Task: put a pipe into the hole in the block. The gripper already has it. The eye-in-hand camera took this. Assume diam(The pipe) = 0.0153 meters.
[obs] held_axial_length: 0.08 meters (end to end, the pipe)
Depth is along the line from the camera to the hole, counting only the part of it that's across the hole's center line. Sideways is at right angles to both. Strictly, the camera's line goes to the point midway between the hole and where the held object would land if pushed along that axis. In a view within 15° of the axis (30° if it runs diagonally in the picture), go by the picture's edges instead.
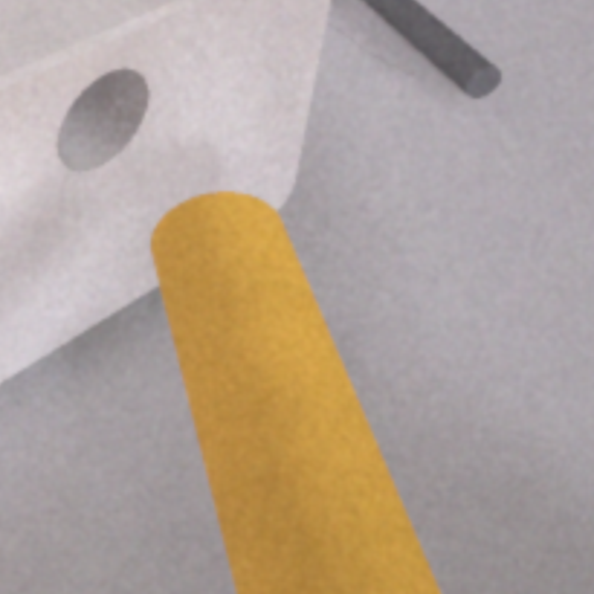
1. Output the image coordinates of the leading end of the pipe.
[216, 240]
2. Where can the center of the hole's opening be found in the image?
[104, 120]
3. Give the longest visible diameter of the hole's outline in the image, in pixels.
119 px
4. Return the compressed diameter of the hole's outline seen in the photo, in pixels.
69 px
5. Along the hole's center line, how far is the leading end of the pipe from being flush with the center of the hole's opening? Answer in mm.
20.3 mm
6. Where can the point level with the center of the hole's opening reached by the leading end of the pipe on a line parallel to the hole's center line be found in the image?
[99, 139]
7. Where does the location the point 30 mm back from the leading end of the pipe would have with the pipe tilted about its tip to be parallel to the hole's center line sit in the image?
[472, 459]
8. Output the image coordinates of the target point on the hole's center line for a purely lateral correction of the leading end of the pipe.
[223, 219]
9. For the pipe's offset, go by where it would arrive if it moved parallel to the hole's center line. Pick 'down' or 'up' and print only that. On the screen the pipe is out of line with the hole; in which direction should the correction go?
up
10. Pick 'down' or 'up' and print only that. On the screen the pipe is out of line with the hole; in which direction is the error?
down
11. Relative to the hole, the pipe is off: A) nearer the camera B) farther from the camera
B
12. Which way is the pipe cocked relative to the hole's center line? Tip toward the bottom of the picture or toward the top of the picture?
up
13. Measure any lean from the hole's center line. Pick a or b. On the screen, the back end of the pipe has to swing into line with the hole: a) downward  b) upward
b
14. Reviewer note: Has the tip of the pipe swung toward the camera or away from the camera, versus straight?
The tip has swung 21° away from the camera.
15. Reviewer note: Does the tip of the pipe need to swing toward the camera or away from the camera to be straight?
The tip needs to swing 21° toward the camera.
